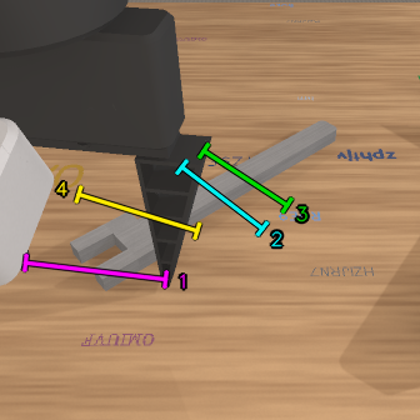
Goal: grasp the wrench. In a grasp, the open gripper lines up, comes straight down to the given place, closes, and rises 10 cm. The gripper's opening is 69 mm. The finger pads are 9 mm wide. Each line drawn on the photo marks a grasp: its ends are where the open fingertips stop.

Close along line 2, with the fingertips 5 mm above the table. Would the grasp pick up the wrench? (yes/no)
yes
